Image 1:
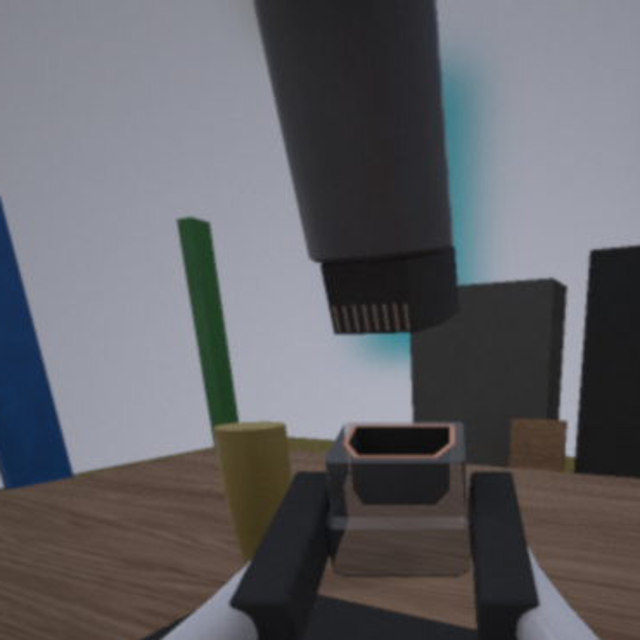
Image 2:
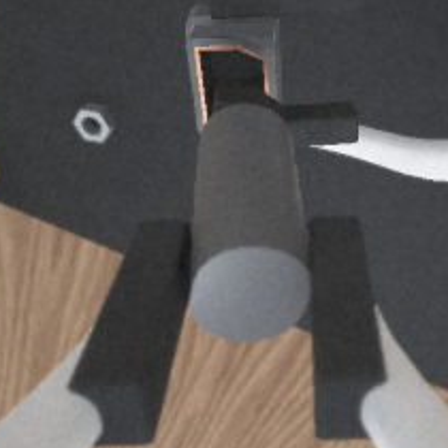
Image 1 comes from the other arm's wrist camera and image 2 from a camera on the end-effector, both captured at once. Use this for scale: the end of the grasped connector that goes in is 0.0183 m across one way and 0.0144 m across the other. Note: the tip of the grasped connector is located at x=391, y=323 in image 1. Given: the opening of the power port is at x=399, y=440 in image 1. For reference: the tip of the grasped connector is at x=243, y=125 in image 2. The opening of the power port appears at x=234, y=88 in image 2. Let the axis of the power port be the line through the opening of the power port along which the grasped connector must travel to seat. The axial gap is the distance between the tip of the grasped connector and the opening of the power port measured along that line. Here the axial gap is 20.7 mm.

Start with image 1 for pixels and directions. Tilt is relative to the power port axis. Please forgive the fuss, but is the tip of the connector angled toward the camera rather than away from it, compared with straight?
No
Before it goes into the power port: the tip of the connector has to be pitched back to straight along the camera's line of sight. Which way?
Toward the lens
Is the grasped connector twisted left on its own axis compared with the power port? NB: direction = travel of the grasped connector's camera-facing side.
yes
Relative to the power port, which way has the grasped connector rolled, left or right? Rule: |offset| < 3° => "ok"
left
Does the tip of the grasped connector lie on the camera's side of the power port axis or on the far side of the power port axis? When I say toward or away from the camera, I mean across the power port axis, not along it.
camera's side
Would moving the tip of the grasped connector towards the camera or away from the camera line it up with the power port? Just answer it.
away
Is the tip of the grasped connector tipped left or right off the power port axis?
right
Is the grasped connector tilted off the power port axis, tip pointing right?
yes
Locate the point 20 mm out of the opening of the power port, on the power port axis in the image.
x=393, y=324
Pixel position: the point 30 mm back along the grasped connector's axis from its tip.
x=355, y=66
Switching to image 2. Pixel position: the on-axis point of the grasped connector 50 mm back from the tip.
x=250, y=295
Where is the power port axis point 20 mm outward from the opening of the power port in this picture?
x=230, y=125
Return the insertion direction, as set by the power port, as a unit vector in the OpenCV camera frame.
[-0.06, -0.62, 0.79]
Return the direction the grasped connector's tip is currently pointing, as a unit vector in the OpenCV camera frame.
[-0.11, -0.68, 0.73]
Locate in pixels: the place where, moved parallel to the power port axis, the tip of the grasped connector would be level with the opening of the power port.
x=246, y=87
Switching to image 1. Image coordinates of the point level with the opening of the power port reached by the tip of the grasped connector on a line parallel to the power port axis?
x=399, y=446
